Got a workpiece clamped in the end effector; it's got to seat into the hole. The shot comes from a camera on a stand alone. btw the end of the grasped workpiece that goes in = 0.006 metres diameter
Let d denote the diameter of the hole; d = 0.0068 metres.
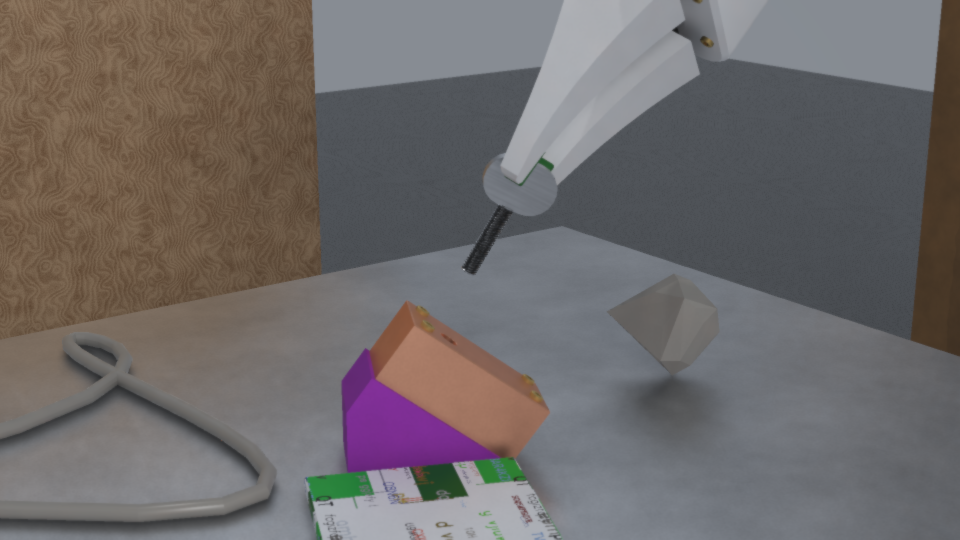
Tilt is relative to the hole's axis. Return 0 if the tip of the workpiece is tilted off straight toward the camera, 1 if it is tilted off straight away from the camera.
1

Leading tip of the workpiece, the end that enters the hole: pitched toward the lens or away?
Away

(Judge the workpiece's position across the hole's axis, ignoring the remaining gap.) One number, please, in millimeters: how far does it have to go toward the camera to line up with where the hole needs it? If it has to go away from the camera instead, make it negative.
+10.3 mm

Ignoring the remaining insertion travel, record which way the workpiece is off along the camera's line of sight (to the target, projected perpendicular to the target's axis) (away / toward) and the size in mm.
Away, 10.3 mm

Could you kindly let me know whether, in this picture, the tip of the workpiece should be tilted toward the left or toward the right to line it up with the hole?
The tip should be tilted toward the left.

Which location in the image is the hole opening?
[449, 339]

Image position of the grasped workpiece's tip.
[468, 270]

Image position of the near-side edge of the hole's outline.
[447, 340]

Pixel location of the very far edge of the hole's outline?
[450, 337]

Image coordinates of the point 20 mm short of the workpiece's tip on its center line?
[496, 223]

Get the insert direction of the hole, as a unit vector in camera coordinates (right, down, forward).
[-0.59, 0.80, 0.15]

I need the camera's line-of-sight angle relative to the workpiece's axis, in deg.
69

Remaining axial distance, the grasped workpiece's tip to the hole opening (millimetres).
21.3 mm

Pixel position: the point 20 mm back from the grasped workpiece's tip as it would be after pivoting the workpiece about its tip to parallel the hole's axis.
[502, 224]

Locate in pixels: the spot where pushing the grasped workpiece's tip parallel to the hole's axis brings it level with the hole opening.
[432, 319]

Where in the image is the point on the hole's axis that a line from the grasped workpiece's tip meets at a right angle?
[485, 289]
